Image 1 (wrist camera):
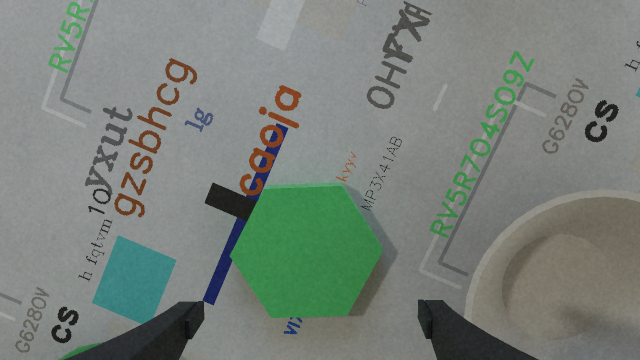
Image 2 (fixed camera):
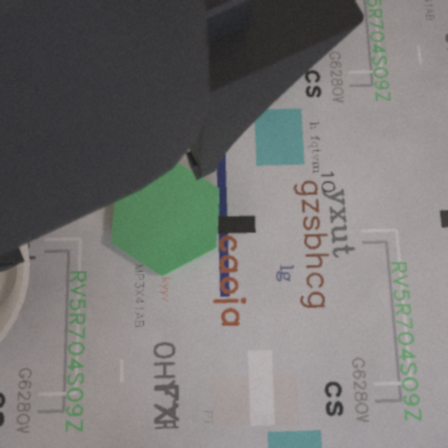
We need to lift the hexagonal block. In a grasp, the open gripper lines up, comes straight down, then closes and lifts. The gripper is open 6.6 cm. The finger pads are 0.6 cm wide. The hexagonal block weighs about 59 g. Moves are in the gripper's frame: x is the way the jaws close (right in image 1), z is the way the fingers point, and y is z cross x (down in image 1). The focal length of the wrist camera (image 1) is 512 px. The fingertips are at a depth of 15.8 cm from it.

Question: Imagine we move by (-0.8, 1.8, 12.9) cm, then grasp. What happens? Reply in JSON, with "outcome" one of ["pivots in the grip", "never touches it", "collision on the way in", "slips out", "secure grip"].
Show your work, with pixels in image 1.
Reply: Open fingertips: (249, 252) and (366, 251)
Their height above the table: 0.6 cm
Way in: a finger hits the hexagonal block at (367, 250).
Answer: {"outcome": "collision on the way in"}
